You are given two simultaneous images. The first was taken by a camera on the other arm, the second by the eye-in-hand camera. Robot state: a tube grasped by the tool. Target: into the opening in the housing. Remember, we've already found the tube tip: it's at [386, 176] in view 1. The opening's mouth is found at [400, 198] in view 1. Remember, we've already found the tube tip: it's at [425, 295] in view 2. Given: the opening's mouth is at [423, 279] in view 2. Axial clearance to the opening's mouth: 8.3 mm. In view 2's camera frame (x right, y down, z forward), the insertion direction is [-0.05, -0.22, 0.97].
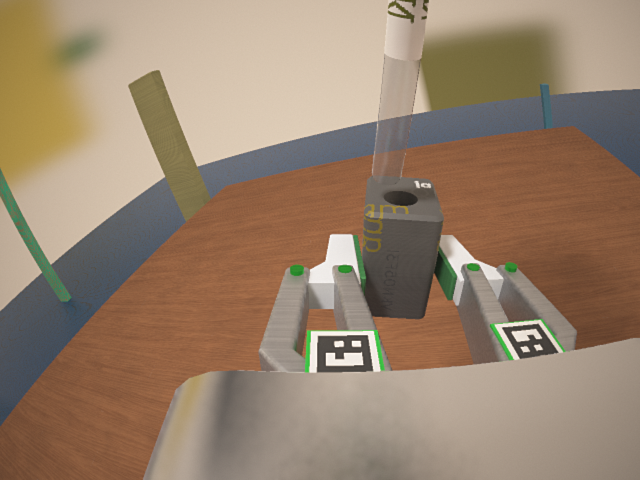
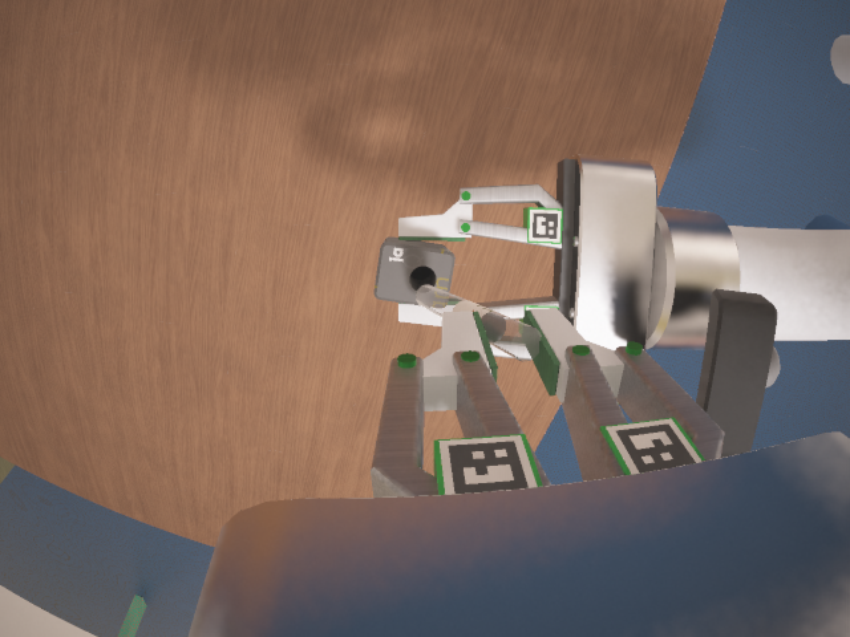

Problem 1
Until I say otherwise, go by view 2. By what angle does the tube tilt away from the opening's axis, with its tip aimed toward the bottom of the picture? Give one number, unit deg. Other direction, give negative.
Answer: 1
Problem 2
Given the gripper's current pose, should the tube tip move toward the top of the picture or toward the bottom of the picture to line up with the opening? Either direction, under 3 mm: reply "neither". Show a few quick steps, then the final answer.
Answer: Tip at [425, 295], opening at [423, 279]
Gap along the axis ≈ 8.3 mm
Pushed straight in, it lands at [424, 292]
Its miss has a component of 12.9 px toward the bottom of the picture
Scale that way ≈ 2.22 px/mm
Offset = 12.9 / 2.22 = 5.8 mm
Answer: Up
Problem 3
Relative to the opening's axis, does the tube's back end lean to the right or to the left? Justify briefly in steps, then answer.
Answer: Tip at [425, 295]
50 mm back along its center line: [474, 318]
If it were straight, that would be at [432, 323]
The difference has a component of 42.3 px to the right
At about 3.03 px/mm, that's 42.3 / 3.03 = 14.0 mm
Its back end leans asin(14.0 / 50) = 16° that way, so its tip points to the left
Answer: Right
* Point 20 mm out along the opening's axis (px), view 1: [405, 142]
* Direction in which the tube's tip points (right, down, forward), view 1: [0.00, 0.66, 0.75]
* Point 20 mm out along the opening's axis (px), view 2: [424, 286]
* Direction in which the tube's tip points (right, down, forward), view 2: [-0.33, -0.19, 0.92]
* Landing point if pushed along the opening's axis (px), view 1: [384, 199]
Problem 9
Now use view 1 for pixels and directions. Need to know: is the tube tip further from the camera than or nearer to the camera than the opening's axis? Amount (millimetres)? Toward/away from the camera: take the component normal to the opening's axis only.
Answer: Nearer, 2.1 mm
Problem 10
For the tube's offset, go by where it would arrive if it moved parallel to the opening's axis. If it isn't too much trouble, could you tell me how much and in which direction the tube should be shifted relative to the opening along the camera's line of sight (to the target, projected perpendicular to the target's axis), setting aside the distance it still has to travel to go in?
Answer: 2.1 mm away from the camera
